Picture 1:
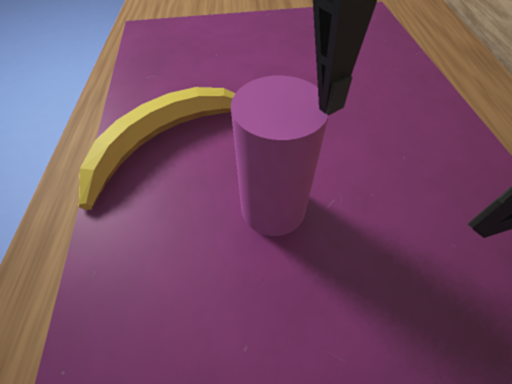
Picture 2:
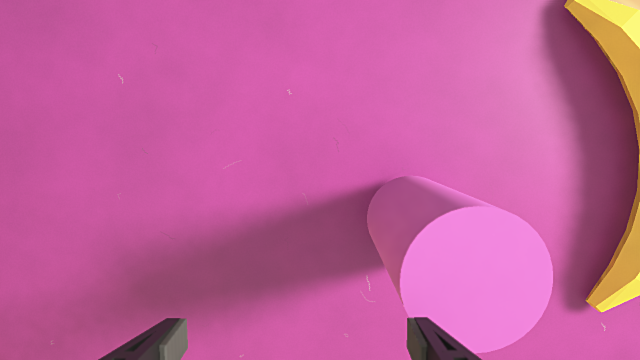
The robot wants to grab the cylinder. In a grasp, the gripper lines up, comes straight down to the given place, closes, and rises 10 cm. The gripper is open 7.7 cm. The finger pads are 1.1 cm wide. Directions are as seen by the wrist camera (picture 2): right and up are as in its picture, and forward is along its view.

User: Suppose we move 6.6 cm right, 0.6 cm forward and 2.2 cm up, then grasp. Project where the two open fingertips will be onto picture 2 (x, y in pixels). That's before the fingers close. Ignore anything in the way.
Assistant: (373, 267) and (584, 266)

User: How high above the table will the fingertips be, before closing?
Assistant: 10.0 cm

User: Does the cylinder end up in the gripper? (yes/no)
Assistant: yes
